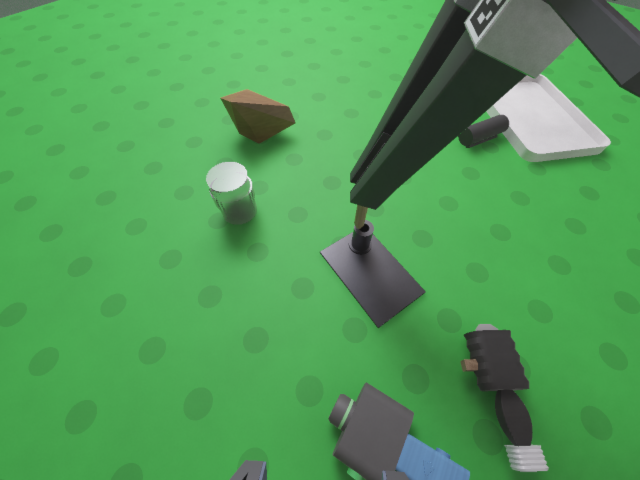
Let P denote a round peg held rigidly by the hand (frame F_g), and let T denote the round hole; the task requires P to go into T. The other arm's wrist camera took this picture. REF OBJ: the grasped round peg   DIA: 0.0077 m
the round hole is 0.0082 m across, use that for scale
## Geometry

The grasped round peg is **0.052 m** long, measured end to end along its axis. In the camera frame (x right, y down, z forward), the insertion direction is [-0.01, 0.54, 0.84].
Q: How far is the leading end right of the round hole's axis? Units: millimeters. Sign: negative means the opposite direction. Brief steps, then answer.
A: Leading end at (358, 226), round hole at (364, 227)
Gap along the axis ≈ 1.2 mm
Pushed straight in, it lands at (358, 227)
Its miss has a component of 5.8 px left
Scale that way ≈ 1.32 px/mm
Offset = 5.8 / 1.32 = 4.4 mm
=> -4.4
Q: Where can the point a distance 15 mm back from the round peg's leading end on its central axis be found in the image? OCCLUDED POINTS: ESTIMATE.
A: (360, 214)
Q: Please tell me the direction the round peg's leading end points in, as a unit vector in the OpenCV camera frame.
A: [-0.01, 0.54, 0.84]
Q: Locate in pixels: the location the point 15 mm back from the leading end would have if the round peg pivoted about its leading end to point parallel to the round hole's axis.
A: (360, 214)
